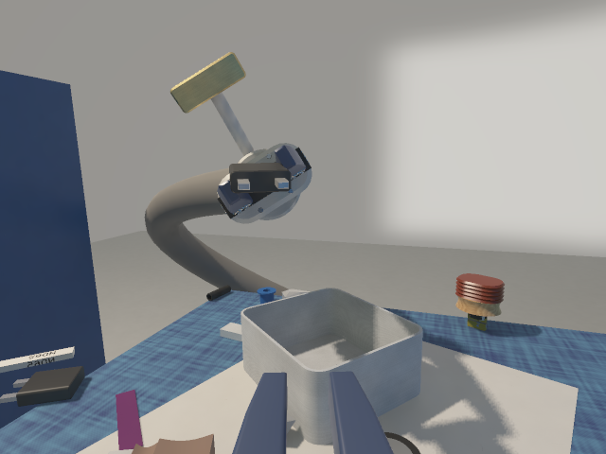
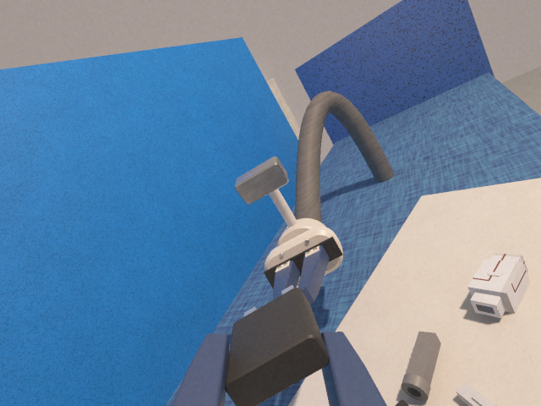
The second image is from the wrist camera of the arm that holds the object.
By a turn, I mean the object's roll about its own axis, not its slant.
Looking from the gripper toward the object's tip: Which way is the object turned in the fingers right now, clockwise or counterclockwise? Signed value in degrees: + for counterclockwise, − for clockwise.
+31

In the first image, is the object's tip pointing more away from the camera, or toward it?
Toward

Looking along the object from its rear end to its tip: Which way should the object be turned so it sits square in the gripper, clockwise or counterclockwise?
Clockwise

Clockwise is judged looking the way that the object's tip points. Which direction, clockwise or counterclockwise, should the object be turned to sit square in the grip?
Clockwise

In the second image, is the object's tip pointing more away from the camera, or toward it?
Away

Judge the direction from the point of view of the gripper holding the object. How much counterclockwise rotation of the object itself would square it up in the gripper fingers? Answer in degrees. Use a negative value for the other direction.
-31
